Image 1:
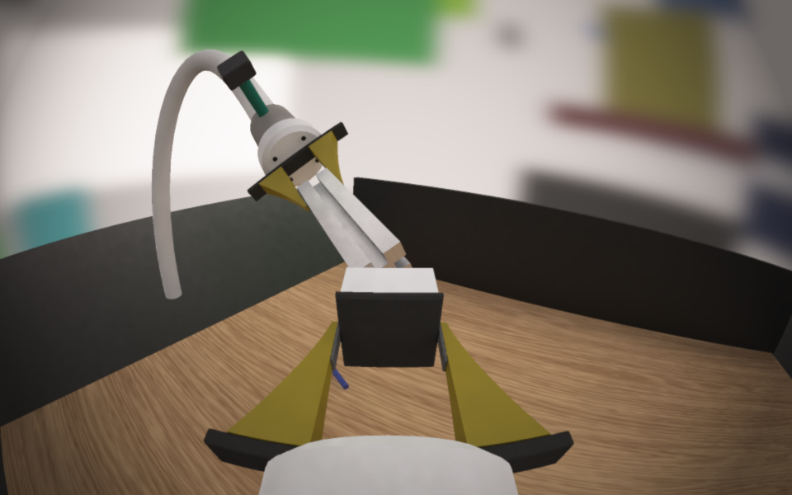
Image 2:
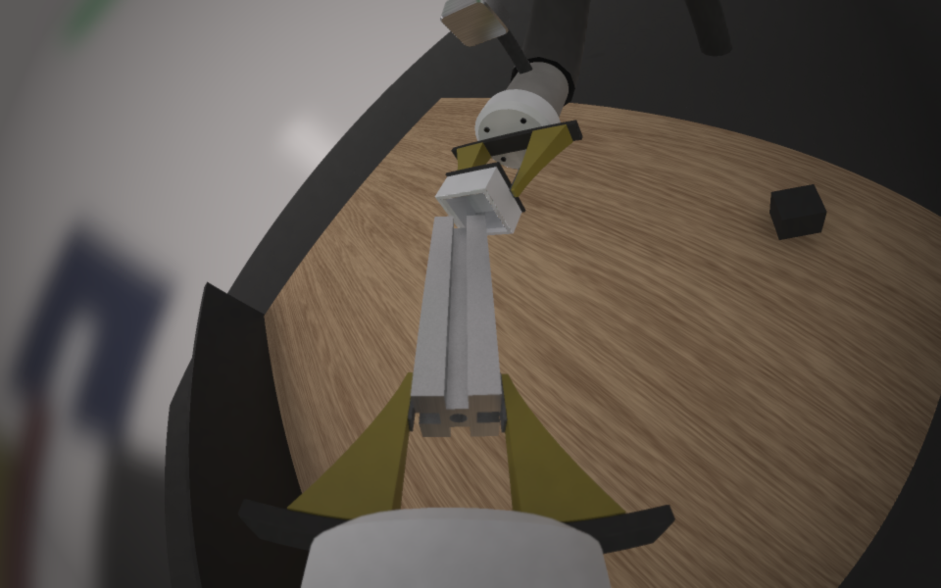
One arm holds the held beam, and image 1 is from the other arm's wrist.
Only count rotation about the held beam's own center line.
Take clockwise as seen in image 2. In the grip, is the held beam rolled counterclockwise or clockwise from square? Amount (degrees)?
4° counterclockwise

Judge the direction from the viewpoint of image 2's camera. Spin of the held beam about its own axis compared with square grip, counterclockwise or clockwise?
Counterclockwise

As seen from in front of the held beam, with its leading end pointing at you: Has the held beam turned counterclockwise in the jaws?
No

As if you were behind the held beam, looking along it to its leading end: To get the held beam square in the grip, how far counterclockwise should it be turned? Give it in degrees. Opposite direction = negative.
-4

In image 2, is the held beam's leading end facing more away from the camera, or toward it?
Away
